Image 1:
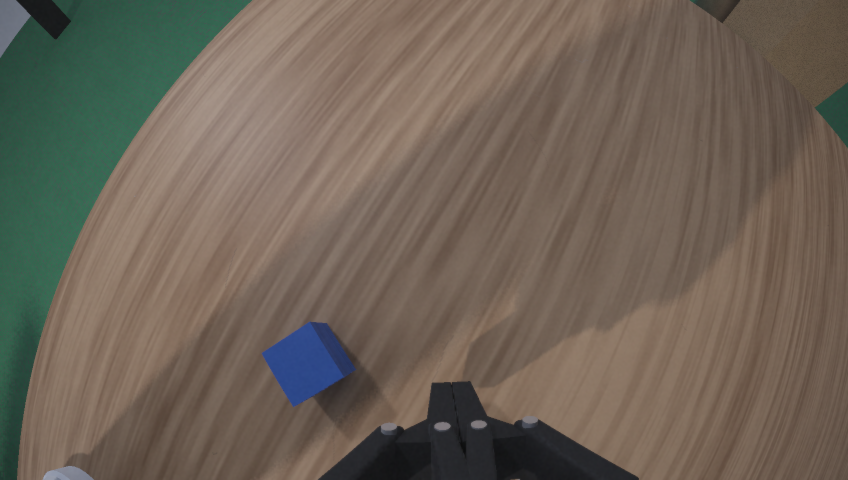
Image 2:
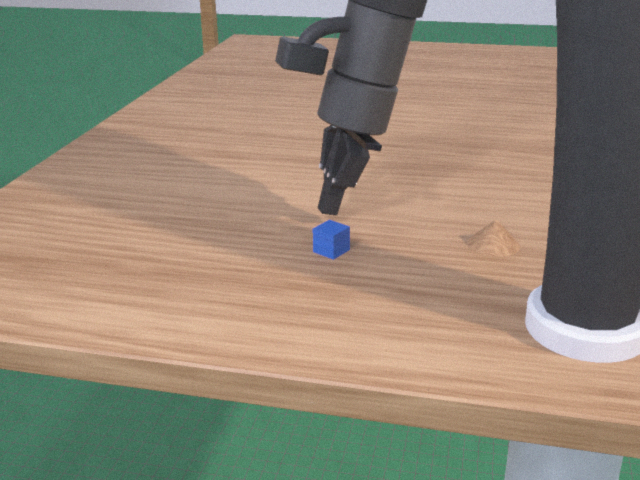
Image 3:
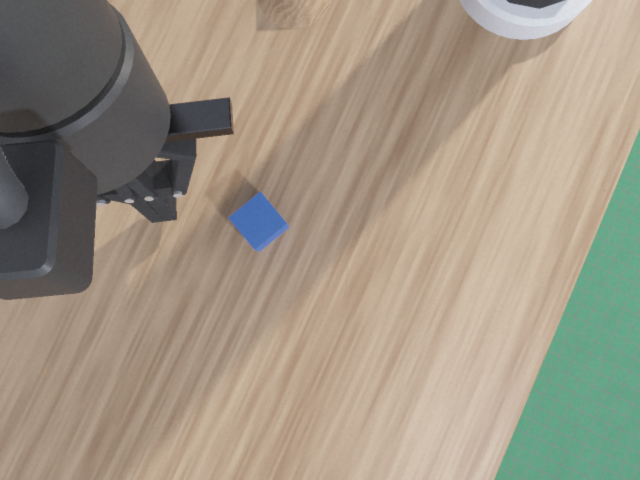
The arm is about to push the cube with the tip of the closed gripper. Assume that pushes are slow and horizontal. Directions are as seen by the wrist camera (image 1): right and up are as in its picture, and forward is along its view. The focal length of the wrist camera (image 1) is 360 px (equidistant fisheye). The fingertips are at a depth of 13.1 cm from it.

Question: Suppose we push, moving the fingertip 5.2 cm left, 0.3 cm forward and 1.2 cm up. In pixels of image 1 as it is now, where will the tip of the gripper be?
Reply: [321, 367]

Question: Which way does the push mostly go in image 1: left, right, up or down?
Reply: left

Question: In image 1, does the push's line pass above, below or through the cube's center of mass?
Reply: Through it

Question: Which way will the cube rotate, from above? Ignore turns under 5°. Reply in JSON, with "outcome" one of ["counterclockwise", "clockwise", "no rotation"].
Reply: {"outcome": "no rotation"}

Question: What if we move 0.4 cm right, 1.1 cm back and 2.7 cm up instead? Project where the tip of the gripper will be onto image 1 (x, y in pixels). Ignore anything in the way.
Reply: [466, 343]
